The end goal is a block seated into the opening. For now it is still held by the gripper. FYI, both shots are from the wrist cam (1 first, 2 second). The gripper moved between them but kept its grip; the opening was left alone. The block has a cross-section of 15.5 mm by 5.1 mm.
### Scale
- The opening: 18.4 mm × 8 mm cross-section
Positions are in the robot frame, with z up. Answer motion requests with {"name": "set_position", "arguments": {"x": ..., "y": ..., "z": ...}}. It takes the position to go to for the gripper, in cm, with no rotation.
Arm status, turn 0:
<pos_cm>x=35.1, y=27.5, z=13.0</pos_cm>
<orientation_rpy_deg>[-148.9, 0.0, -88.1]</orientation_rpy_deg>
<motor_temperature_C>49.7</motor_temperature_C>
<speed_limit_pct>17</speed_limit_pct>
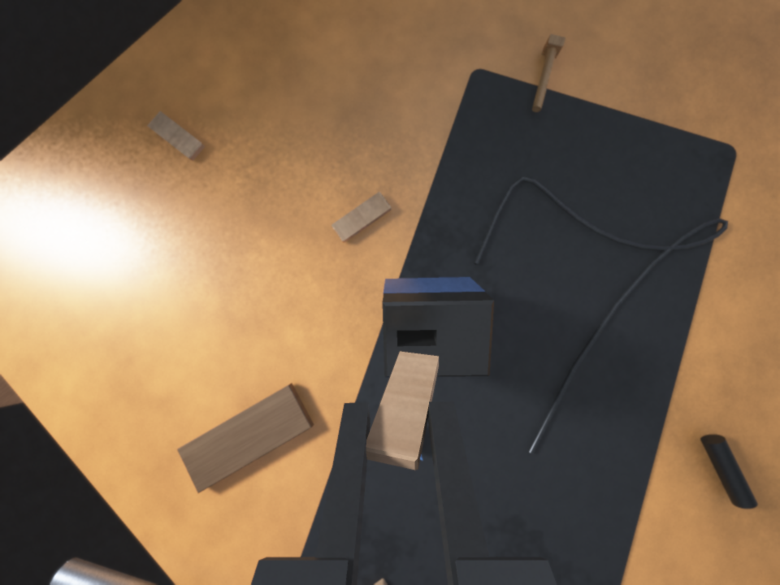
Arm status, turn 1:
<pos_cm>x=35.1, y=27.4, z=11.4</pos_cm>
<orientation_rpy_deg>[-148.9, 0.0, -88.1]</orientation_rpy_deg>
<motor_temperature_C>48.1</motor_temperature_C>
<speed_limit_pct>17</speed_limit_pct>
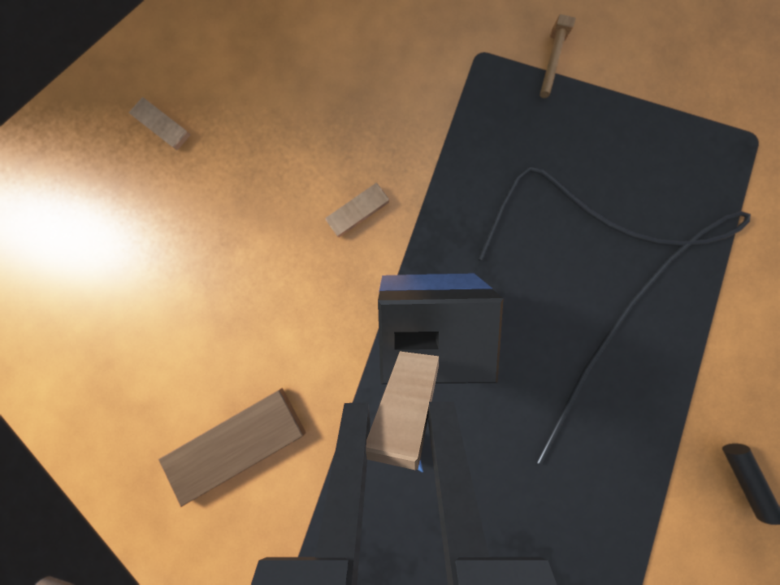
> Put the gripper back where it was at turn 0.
{"name": "set_position", "arguments": {"x": 35.1, "y": 27.5, "z": 13.0}}
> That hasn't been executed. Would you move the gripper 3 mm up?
{"name": "set_position", "arguments": {"x": 35.1, "y": 27.4, "z": 11.7}}
